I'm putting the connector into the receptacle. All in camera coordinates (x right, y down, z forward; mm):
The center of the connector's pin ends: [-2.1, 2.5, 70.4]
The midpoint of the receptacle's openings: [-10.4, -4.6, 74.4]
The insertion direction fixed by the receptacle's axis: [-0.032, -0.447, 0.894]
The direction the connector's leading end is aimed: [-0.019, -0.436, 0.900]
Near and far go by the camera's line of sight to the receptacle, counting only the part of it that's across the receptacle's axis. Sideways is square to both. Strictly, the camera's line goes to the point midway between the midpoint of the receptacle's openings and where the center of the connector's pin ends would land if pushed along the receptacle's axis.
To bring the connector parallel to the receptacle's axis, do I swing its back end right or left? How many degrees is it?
Right, 1°
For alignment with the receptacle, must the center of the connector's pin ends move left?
Yes
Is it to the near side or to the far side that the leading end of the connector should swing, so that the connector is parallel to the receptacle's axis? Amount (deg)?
Near side, 1°
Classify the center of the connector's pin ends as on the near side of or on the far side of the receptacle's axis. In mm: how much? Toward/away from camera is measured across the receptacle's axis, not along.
Far side, 3.5 mm
